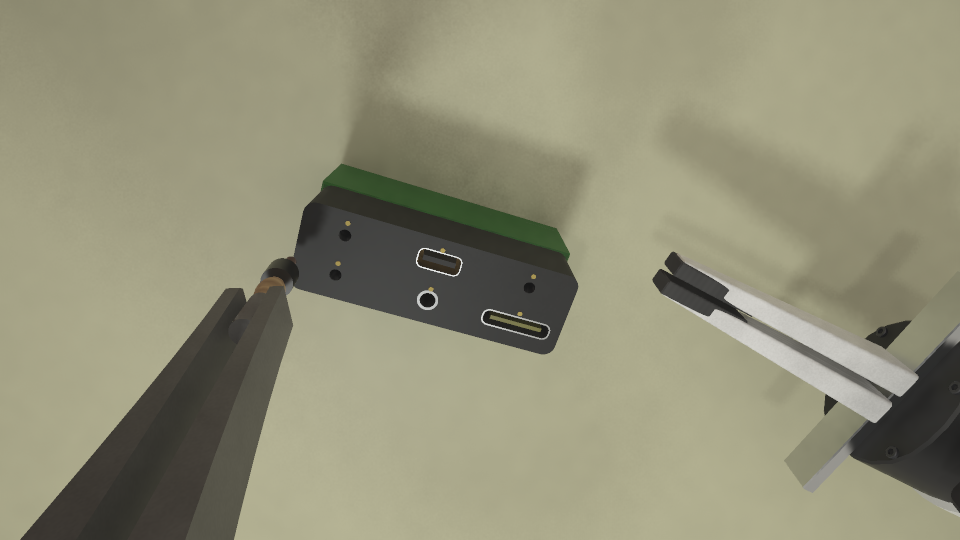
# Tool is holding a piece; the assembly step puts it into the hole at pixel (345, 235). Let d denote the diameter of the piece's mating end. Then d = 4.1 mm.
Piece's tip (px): x=291, y=261
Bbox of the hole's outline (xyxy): [339, 229, 350, 241]
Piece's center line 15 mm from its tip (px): x=282, y=274
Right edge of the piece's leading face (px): x=296, y=261
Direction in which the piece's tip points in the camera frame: [-0.09, -0.34, 0.93]
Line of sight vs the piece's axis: 22°
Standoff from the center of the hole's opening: 10.3 mm
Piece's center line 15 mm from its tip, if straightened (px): x=279, y=274
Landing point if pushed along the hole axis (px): x=297, y=252

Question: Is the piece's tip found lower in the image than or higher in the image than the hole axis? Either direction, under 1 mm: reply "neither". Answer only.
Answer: Lower

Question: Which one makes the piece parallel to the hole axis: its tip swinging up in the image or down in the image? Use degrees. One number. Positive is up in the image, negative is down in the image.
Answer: 1

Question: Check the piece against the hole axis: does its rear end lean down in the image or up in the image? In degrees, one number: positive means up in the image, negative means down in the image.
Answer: 1

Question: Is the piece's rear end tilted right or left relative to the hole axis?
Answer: Right

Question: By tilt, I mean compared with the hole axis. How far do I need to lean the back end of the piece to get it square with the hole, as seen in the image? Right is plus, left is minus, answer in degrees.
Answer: -4°
